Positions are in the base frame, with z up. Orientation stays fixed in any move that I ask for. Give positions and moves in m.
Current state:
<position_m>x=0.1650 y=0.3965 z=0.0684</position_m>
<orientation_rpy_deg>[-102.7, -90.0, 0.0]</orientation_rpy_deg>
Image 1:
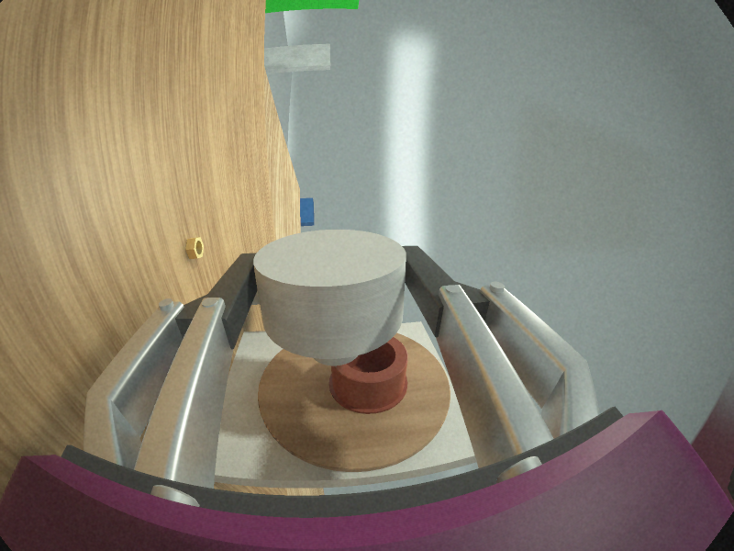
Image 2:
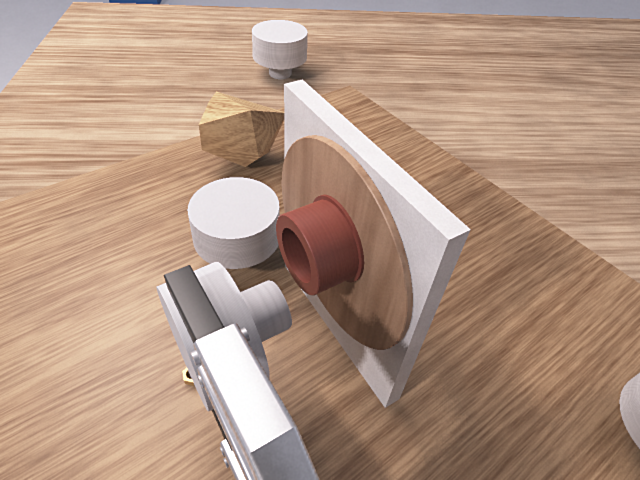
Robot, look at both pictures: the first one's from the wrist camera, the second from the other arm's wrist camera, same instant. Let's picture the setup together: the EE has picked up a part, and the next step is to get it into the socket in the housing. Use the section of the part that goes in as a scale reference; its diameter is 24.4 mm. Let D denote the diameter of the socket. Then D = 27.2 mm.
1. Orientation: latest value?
[-102.7, -90.0, 0.0]
